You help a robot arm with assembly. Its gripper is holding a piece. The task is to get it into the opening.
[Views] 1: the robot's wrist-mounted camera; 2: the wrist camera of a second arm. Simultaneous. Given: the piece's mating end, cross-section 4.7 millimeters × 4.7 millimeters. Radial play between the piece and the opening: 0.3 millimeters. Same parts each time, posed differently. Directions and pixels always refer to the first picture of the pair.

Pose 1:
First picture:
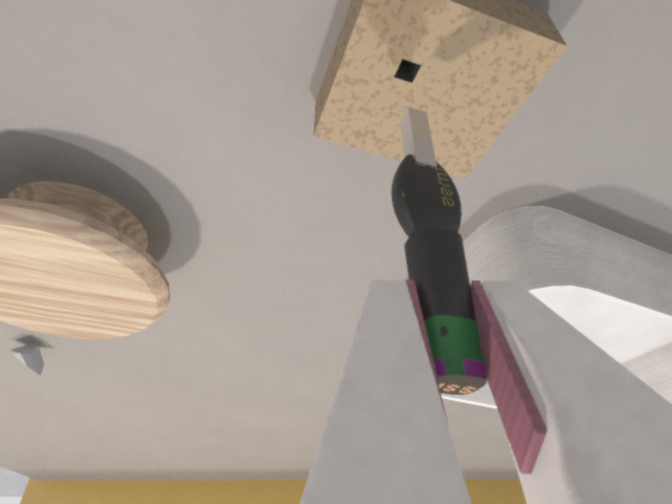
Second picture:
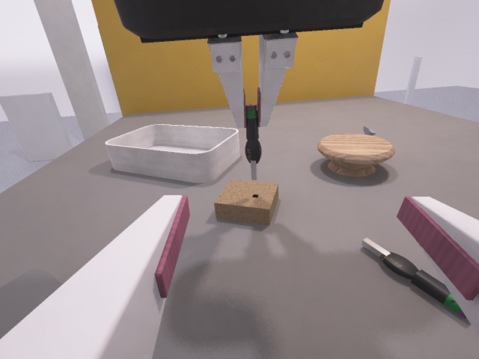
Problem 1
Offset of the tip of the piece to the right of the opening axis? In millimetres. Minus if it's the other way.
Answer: -0.4
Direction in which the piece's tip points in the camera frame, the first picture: [0.00, -0.80, 0.60]

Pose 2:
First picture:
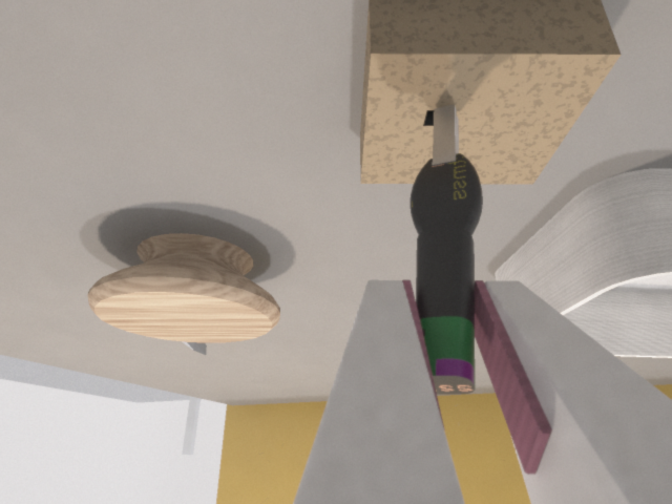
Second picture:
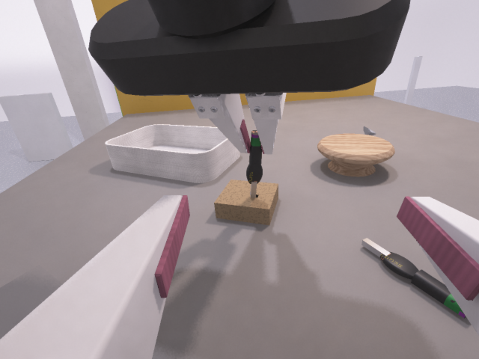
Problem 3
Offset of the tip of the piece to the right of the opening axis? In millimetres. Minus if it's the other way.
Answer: 2.5
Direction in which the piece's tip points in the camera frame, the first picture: [0.14, -0.81, 0.57]
